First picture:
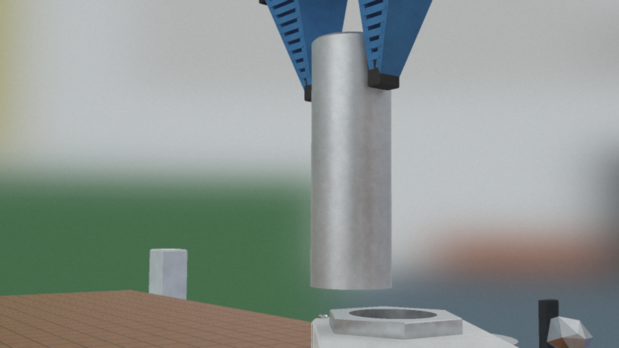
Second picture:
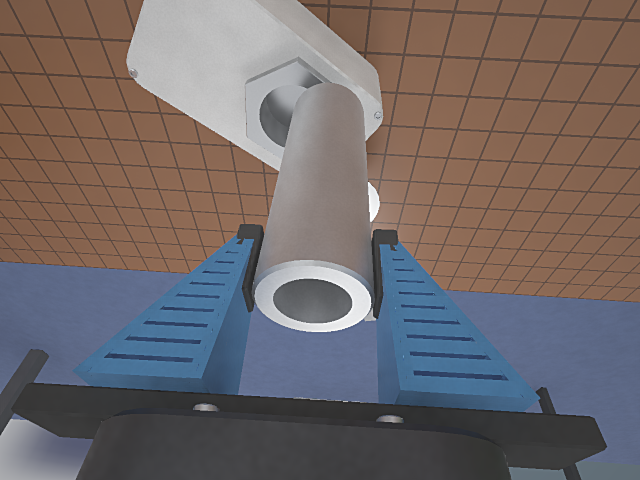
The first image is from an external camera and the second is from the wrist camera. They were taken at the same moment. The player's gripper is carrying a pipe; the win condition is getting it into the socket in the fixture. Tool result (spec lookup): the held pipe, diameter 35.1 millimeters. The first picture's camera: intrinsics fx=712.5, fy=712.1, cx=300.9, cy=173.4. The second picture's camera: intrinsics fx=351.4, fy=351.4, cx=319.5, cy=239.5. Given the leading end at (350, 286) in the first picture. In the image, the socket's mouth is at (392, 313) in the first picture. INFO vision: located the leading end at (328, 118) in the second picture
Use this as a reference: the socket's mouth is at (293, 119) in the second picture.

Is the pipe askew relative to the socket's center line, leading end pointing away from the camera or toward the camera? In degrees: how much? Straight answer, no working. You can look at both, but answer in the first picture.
0 degrees
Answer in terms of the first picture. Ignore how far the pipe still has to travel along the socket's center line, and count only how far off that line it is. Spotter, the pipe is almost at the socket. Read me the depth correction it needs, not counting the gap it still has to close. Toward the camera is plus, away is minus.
+9.2 mm
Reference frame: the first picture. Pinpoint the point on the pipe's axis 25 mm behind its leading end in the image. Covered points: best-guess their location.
(351, 228)
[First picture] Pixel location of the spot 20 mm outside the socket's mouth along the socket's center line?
(392, 265)
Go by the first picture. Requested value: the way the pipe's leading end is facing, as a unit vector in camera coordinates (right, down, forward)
[-0.01, 1.00, -0.08]
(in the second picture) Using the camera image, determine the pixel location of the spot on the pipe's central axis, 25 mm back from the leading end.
(326, 145)
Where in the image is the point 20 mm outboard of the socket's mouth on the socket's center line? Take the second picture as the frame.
(289, 139)
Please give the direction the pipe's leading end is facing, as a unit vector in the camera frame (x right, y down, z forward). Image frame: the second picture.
[0.06, -0.72, 0.69]
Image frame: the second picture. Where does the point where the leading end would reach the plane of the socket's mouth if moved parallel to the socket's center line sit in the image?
(329, 108)
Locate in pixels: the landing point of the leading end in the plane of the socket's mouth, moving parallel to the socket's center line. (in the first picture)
(350, 310)
